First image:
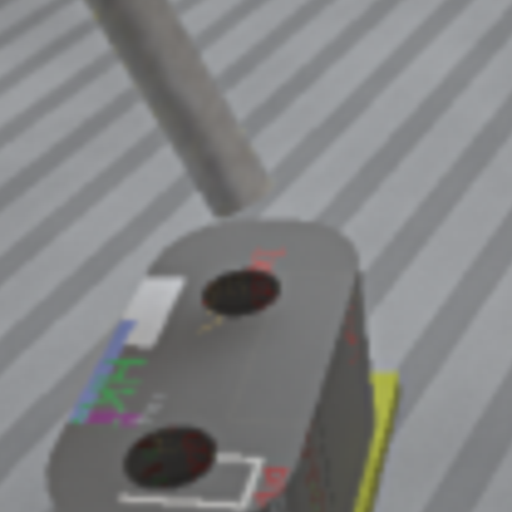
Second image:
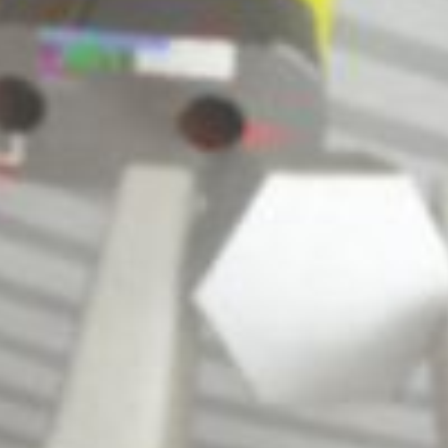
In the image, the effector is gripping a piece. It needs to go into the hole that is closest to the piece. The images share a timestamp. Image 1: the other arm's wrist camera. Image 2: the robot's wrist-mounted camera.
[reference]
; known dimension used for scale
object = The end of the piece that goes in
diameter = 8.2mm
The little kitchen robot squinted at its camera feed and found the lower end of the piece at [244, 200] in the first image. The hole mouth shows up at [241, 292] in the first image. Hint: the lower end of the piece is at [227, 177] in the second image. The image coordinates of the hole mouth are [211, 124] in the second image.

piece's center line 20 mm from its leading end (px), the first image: [155, 49]
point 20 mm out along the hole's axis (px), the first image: [215, 149]
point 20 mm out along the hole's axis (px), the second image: [204, 203]
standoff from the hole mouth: 12 mm
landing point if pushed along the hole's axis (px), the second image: [230, 133]
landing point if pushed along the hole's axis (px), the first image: [258, 279]
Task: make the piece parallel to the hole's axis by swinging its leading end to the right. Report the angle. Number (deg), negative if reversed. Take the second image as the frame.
+8.6
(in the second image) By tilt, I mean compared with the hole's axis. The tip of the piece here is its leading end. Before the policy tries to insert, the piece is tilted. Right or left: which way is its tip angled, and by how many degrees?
Left, 8.6 degrees
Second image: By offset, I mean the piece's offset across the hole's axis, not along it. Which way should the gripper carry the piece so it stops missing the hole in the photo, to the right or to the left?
It should carry it to the left.
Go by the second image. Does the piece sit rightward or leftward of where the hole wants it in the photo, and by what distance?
Rightward, 3 mm
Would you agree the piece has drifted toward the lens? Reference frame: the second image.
No
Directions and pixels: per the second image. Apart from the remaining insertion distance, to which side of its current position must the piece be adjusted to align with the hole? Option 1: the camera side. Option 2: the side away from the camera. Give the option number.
1
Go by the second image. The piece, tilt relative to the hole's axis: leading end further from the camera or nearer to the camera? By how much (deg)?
further, 25.4°
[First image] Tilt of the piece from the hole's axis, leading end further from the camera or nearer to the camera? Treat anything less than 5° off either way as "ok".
nearer
